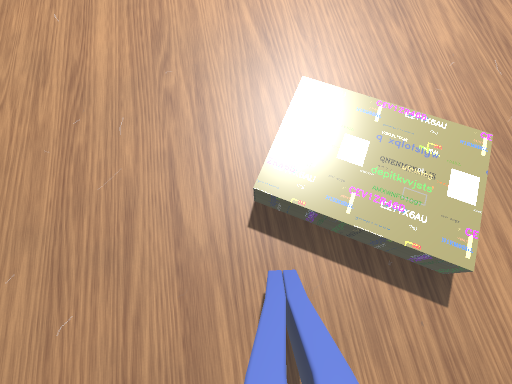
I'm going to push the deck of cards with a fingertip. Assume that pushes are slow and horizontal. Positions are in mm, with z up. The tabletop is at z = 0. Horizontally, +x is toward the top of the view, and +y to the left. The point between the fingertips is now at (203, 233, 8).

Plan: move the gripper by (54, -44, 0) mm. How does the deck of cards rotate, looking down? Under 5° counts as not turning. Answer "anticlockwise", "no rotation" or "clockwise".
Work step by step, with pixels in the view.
The push goes from (282, 285) to (364, 174).
In the view, it goes mostly up.
The center of mass is at (368, 168).
The push's line passes through the center of mass.
Pushing up, through the center of mass, slides it with almost no turn.
Answer: no rotation
